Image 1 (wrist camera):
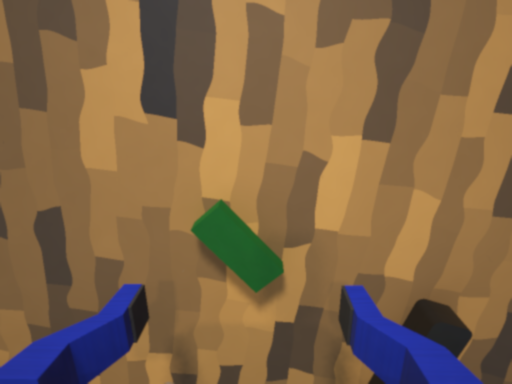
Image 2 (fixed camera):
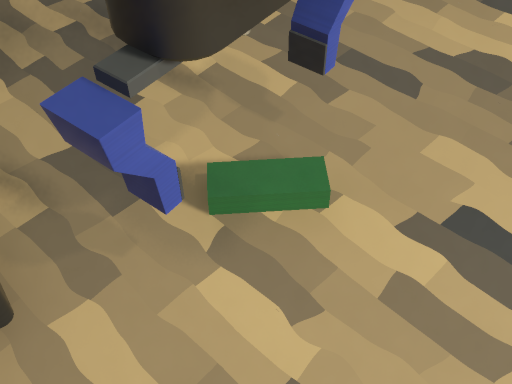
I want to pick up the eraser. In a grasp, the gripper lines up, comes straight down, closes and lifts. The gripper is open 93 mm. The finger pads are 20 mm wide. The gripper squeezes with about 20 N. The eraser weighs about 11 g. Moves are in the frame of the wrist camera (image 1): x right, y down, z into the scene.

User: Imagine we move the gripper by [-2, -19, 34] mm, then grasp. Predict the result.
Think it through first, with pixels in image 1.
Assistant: Open fingertips: [164, 249] and [320, 250]
Their height above the table: 4 mm
Way in: clear.
The fingers overlap it by 8 mm from their tips.
Width at the pads: 32 mm
Once gripped, the pads press on it head-on.
Weight: about 11 g
Center of mass: [238, 246], 4 mm horizontally from the middle of where it's gripped
The pads can hold that.
Answer: It's held firmly, and lifts cleanly.
